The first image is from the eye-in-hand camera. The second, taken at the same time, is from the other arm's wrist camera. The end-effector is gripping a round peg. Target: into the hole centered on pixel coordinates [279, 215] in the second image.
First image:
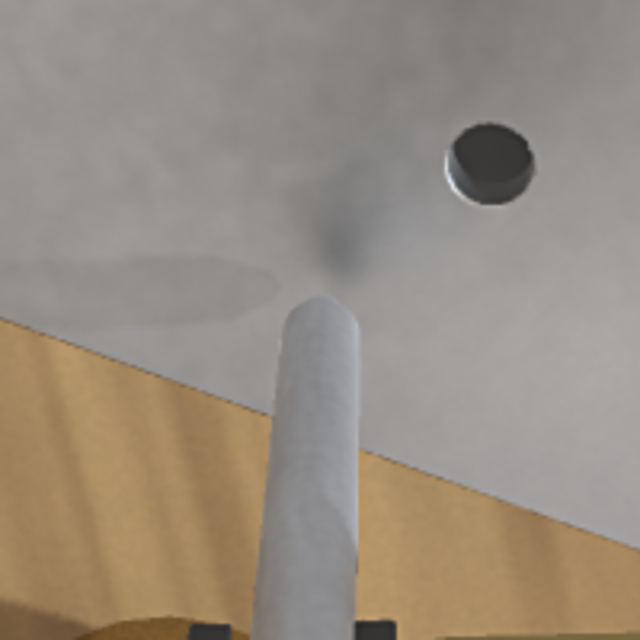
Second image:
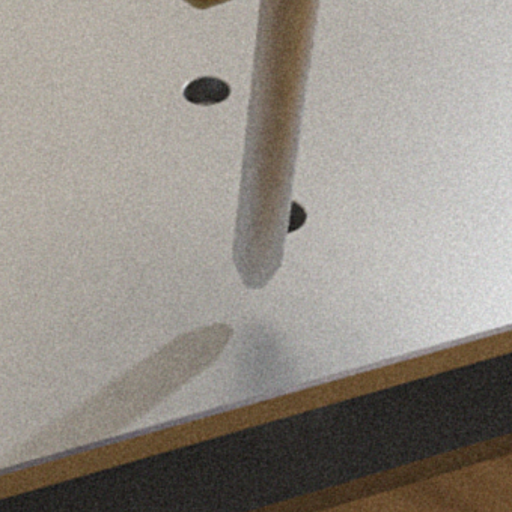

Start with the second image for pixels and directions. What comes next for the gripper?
Swing the round peg's tail end 6° left and 4° to the near side, pivoting on its leading end. Move the round peg 2.4 mm right and 12.9 mm to the far side. Then guide it straight in.
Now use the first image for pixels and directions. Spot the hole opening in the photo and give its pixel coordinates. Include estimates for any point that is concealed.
(490, 165)
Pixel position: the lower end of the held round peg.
(321, 312)
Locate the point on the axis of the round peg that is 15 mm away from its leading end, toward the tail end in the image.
(314, 449)
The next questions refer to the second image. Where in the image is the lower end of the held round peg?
(254, 280)
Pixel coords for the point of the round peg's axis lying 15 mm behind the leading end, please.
(270, 150)
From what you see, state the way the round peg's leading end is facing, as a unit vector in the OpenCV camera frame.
[-0.02, 0.78, 0.62]
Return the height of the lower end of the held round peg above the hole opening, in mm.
3.7 mm
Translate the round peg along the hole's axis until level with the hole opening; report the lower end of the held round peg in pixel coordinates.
(254, 307)
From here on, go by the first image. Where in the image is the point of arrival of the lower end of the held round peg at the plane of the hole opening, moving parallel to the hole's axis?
(331, 285)
